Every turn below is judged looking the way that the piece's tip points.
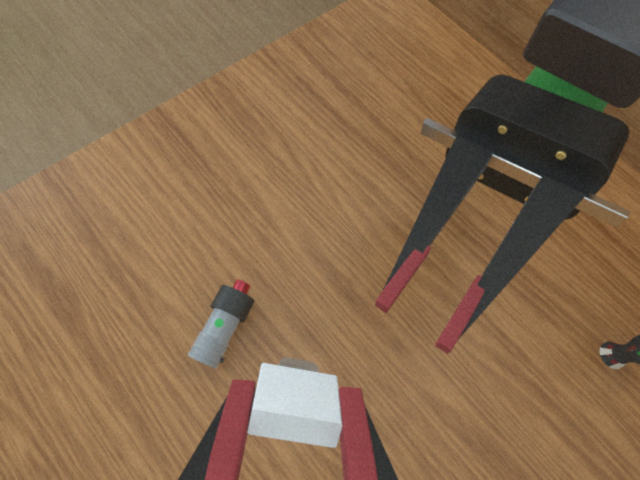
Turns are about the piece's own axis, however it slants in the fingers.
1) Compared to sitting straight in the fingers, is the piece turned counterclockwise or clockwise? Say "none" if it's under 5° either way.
Clockwise
